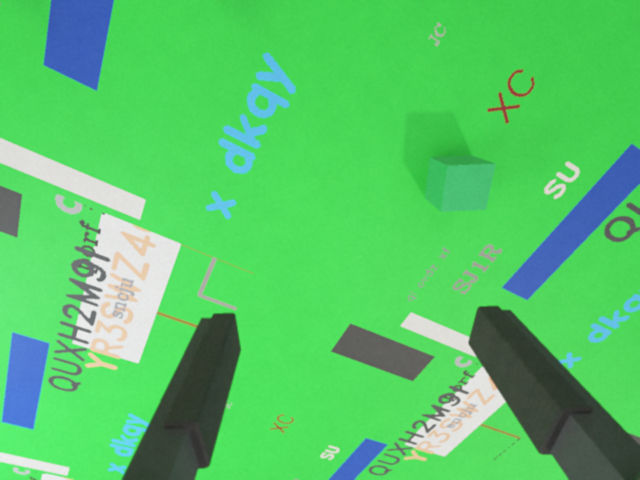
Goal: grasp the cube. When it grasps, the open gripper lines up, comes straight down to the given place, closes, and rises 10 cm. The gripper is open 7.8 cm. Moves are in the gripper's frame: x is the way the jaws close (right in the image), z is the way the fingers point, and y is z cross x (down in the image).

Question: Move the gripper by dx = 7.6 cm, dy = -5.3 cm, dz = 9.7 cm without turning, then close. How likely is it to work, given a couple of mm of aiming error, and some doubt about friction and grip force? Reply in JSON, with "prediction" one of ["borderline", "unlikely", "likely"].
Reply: {"prediction": "unlikely"}
